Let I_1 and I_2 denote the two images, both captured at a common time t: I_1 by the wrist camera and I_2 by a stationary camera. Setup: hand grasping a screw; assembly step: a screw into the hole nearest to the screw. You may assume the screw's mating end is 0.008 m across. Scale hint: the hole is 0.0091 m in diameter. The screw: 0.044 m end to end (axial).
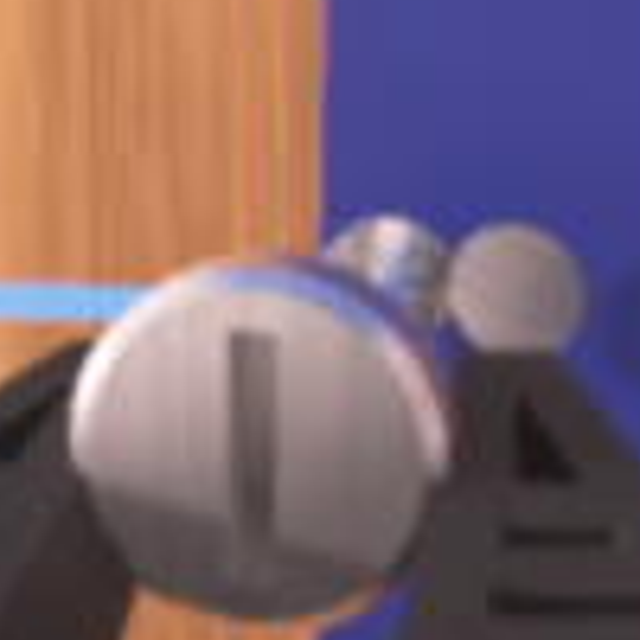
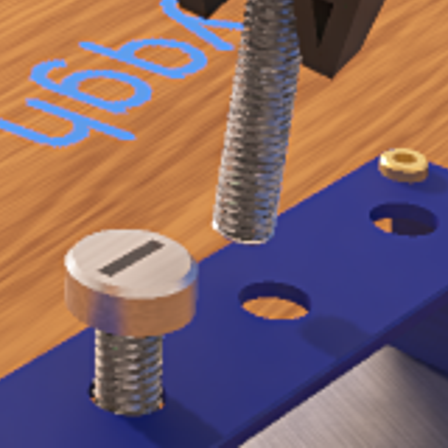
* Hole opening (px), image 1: (512, 296)
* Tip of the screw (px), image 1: (389, 281)
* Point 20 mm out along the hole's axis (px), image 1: (445, 359)
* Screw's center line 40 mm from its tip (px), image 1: (270, 435)
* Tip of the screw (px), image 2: (242, 229)
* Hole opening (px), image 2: (275, 300)
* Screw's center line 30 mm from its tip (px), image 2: (275, 15)
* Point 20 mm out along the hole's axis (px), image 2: (281, 151)
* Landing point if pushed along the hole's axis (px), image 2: (240, 277)
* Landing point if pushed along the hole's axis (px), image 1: (413, 264)
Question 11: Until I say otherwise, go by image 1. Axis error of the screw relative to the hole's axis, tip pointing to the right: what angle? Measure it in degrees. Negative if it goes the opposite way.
-7
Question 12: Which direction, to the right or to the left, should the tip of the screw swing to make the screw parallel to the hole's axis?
Right
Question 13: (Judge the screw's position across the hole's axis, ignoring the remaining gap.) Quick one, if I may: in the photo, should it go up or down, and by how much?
Down, 1.9 mm
